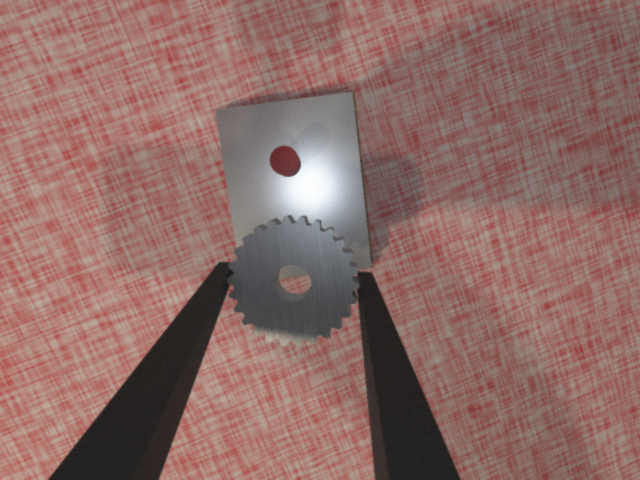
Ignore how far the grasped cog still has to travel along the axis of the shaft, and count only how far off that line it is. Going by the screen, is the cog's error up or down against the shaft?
The error is down on the screen.
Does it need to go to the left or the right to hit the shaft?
left
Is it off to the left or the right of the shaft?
right
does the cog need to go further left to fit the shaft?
yes
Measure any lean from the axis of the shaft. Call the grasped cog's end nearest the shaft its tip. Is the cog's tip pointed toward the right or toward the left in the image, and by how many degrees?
Toward the right, 4°
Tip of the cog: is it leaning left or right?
Right.
